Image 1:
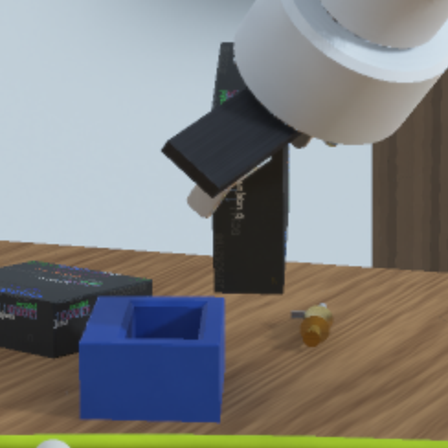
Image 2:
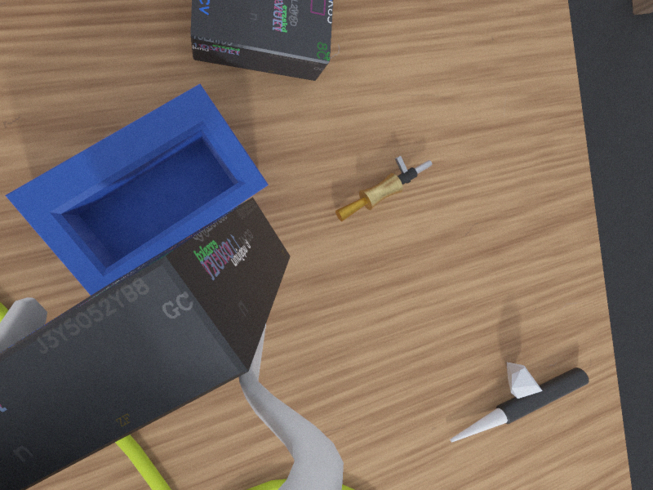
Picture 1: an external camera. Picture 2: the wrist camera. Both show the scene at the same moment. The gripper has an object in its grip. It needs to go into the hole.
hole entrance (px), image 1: (164, 318)
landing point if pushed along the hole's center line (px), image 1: (252, 320)

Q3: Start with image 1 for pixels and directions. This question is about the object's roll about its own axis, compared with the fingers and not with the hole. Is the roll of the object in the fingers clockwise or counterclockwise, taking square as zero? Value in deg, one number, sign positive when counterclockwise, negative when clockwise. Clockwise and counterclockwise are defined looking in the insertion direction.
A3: +31
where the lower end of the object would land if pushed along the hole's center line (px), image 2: (201, 261)
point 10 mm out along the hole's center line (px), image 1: (164, 291)
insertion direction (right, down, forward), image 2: [-0.29, -0.06, 0.96]
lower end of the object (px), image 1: (252, 251)

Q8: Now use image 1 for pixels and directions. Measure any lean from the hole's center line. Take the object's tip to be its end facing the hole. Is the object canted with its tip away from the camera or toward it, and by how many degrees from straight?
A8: Tip away from the camera, 21°

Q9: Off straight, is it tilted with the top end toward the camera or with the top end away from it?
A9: Top toward

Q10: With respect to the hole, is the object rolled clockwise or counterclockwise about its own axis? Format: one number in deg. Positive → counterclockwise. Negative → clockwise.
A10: -2
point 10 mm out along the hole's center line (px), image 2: (150, 195)
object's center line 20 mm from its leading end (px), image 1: (251, 201)

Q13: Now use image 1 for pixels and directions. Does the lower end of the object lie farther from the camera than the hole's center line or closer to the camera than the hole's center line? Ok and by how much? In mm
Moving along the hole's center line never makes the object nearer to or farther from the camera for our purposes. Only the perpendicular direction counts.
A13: 1 mm closer

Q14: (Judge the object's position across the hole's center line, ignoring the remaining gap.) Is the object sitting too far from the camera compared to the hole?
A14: No
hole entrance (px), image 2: (154, 196)
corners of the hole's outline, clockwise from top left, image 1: (134, 301), (202, 301), (197, 338), (123, 337)
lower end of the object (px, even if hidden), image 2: (200, 268)
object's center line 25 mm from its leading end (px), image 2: (169, 298)
